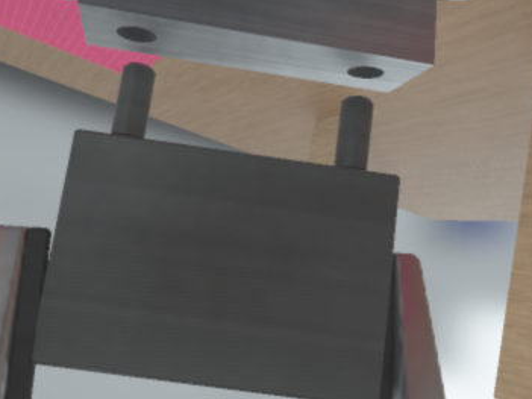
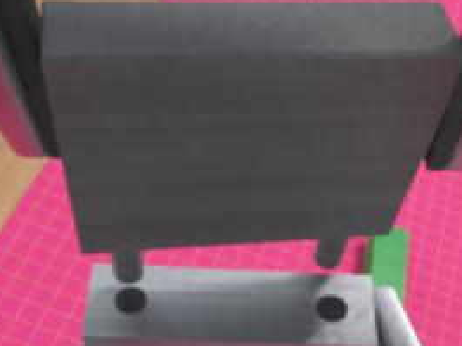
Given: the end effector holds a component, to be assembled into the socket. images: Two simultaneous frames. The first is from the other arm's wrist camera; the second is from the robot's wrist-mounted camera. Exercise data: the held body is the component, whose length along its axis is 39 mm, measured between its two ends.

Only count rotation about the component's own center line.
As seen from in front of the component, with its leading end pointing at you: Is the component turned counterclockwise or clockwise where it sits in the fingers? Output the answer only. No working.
Clockwise
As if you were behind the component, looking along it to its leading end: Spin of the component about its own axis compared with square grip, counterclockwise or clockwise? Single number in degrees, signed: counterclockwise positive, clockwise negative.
10
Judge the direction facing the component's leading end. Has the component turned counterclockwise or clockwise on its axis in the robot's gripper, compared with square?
Clockwise
